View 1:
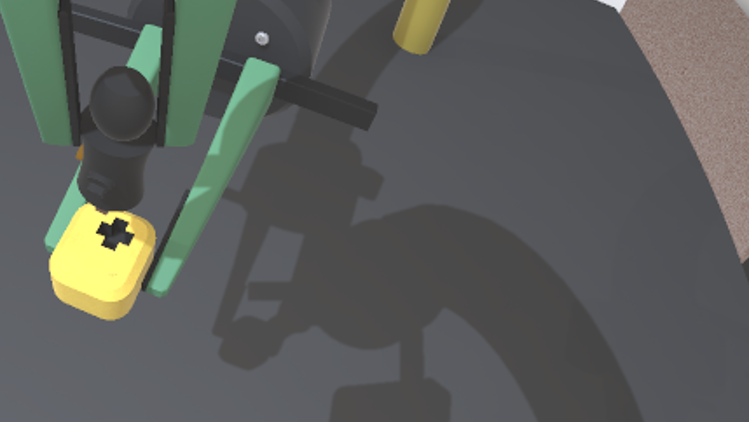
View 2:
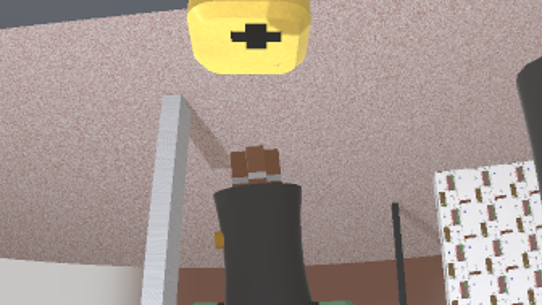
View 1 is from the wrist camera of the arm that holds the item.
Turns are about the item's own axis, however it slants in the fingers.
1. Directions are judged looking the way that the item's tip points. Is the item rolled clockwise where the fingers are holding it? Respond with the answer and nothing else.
yes
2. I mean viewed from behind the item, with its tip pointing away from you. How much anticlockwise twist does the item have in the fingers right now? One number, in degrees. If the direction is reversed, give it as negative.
-25.1
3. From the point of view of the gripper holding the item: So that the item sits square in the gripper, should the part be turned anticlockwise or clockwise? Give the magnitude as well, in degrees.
25.1 deg anticlockwise
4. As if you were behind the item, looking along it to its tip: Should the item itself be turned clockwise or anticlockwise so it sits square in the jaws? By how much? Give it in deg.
25.1 deg anticlockwise
